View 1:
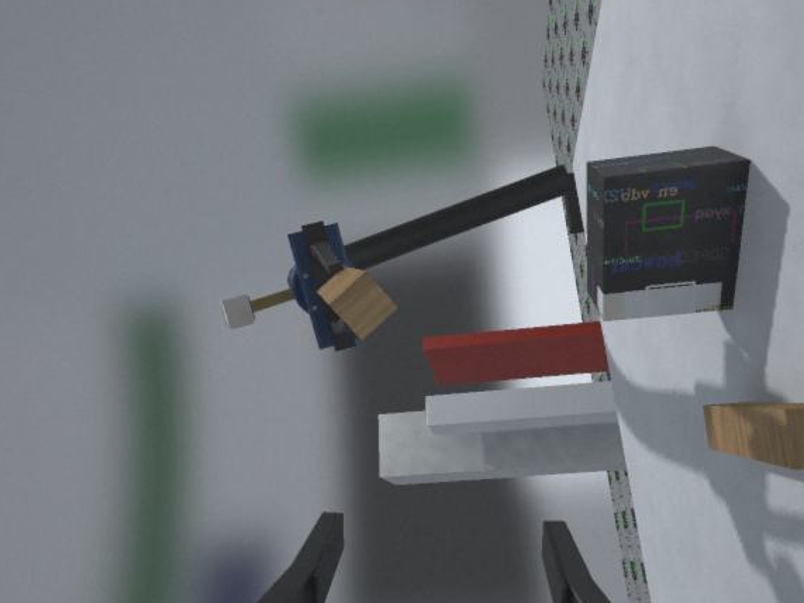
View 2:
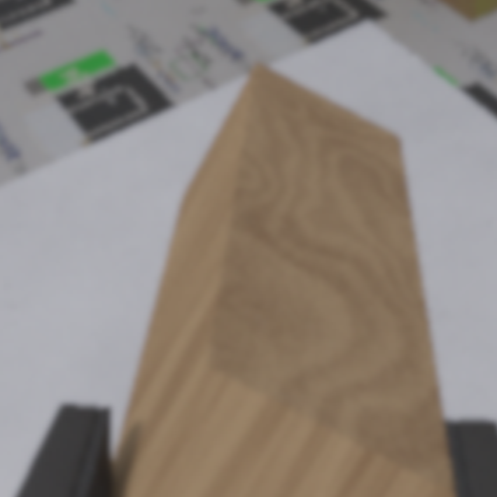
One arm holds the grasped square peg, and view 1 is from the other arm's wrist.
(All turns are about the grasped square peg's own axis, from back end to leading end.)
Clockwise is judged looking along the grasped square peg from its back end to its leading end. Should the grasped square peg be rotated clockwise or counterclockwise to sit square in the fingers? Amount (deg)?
Counterclockwise, 27°
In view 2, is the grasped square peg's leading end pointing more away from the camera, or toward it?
Away
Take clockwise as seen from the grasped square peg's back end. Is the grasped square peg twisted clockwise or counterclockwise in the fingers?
Clockwise
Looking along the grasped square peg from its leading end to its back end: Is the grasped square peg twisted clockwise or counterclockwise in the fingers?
Counterclockwise
